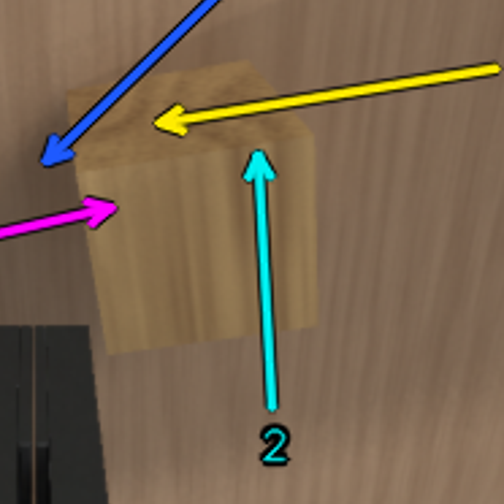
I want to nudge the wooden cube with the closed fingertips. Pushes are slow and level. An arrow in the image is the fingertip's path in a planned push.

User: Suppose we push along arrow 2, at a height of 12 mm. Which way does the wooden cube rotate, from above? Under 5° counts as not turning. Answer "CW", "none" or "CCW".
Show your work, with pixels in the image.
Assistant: The push goes from (272, 407) to (258, 155).
In the image, it goes mostly up.
The center of mass is at (181, 198). Projected to the push's height, it's at (174, 181).
The push's line passes right of the center of mass.
Pushing up, right of the center of mass, turns it counterclockwise.
Answer: CCW
